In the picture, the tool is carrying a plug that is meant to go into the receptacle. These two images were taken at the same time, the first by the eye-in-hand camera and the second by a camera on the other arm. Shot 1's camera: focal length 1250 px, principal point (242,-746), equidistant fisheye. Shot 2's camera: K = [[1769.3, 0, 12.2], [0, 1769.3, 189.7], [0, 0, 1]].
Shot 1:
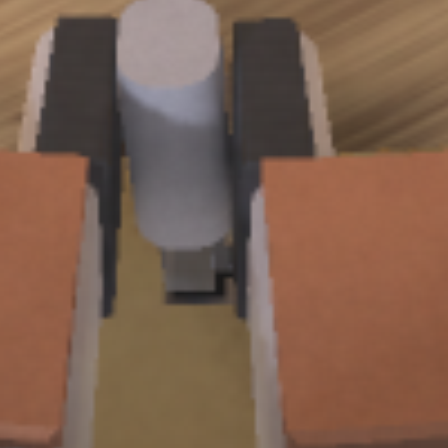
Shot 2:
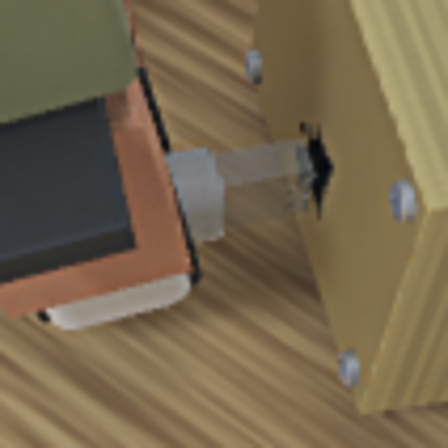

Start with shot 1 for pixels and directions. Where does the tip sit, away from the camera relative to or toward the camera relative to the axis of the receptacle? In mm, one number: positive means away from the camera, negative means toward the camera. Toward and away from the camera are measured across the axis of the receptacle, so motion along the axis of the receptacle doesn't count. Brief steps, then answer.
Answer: Shot 1: tip at (190,258), receptacle at (199,261)
Shot 2: tip at (305,175), receptacle at (318,170)
Let g be the gap along the axis, d the offset away from shot 1's camera, and s the offset to the right in shot 1
s ≈ -1.1 mm
In shot 1 it looks 0.5 mm out along the axis: 0.47 g + 0.88 d + 0.01 s = 0.5
In shot 2 it looks 2.1 mm out along the axis: 0.96 g + 0.22 d + 0.16 s = 2.1
Solving: g = 2.5 mm, d = -0.8 mm
So: -0.8
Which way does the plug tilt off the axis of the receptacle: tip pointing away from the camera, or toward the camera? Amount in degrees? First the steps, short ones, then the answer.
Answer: If it were straight, the plug would be seen about 28° from end-on
It's seen about 31° from end-on
Its back end leans 31 - 28 = 3° away from the camera, so its tip points toward the camera
So: Toward, 3°
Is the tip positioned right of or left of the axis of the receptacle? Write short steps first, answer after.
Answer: Tip at (190,258), receptacle at (199,261)
Gap along the axis ≈ 2.5 mm
Pushed straight in, it lands at (191,266)
Its miss has a component of 8.2 px left
Scale that way ≈ 7.33 px/mm
Offset = 8.2 / 7.33 = 1.1 mm
So: Left
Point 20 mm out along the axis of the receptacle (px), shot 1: (197,193)
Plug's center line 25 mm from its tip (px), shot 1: (180,162)
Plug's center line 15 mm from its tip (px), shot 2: (214,192)
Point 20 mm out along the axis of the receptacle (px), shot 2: (197,186)
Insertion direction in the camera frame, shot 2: [0.99, -0.13, 0.10]
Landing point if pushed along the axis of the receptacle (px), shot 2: (321,173)
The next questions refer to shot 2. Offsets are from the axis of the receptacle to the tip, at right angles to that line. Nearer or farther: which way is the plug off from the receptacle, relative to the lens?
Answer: Nearer
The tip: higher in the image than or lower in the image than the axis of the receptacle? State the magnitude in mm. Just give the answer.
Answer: Lower, 0.5 mm
